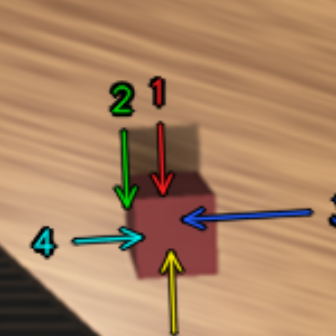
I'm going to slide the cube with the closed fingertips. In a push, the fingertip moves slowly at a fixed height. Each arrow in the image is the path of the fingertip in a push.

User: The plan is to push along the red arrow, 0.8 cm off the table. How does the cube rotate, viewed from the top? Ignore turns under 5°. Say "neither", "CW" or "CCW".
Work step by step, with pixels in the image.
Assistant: The push goes from [160, 124] to [162, 192].
In the image, it goes mostly down.
The center of mass is at [169, 222]. Projected to the push's height, it's at [165, 215].
The push's line passes through the center of mass.
Pushing down, through the center of mass, slides it with almost no turn.
Answer: neither
